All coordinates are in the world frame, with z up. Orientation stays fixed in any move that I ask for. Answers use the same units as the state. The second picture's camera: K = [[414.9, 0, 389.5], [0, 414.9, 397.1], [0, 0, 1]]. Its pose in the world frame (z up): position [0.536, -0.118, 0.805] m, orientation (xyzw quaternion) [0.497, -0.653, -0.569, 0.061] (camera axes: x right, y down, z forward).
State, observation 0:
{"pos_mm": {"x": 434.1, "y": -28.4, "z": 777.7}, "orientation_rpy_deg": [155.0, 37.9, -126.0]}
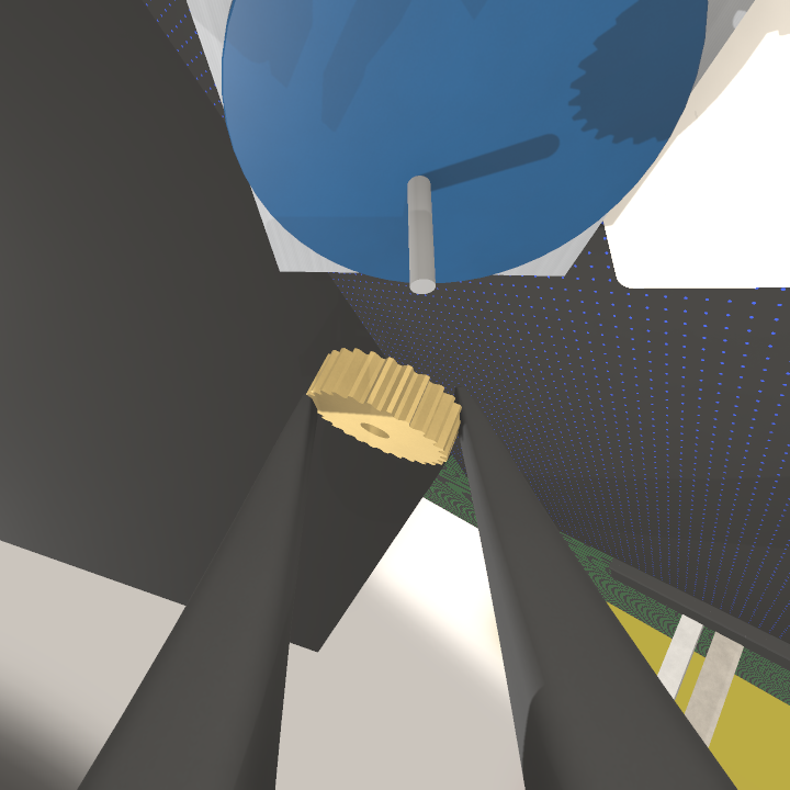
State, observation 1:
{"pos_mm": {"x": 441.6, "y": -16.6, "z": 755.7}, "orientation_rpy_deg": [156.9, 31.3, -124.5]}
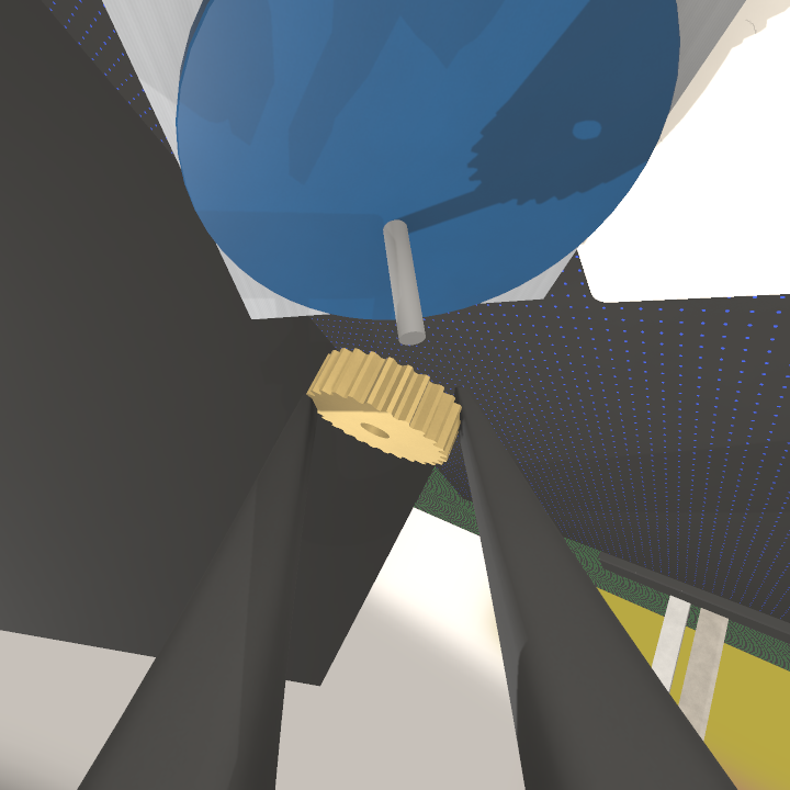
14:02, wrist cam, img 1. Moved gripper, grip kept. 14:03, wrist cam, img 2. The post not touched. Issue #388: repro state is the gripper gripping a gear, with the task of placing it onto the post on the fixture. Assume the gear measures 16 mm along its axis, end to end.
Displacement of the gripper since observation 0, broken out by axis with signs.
{"x": 7.5, "y": 11.8, "z": -22.0}

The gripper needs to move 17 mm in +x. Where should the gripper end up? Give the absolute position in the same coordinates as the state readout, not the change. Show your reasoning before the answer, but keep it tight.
Now at {"x": 441.6, "y": -16.6, "z": 755.7}
Move by {"x": 17.0, "y": 0.0, "z": 0.0}
x: 441.6 + 17.0 = 458.6
y: -16.6 + 0.0 = -16.6
z: 755.7 + 0.0 = 755.7
=> {"x": 458.6, "y": -16.6, "z": 755.7}
